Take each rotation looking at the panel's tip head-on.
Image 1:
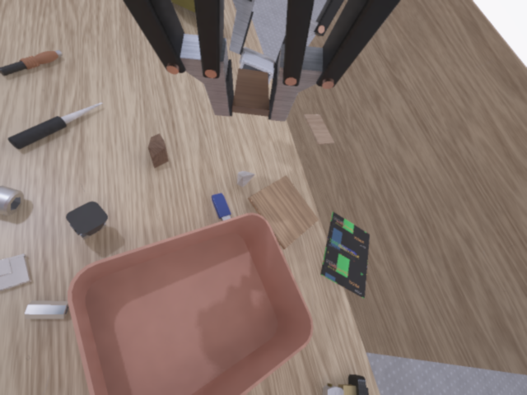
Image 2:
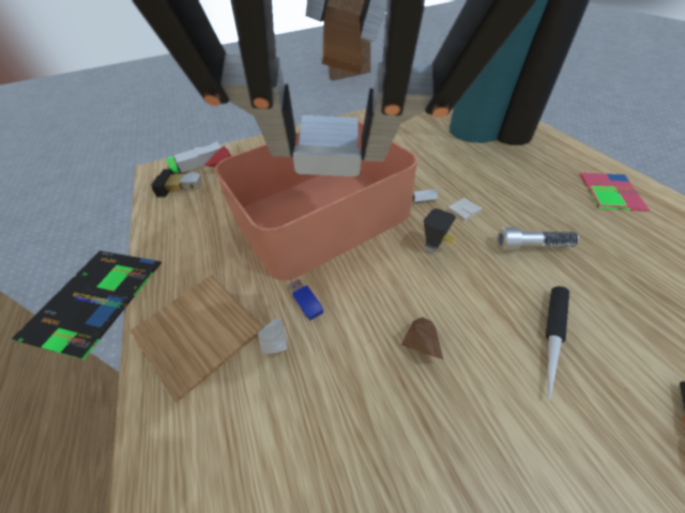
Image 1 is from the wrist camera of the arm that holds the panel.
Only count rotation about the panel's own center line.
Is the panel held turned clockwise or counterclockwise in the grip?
Counterclockwise
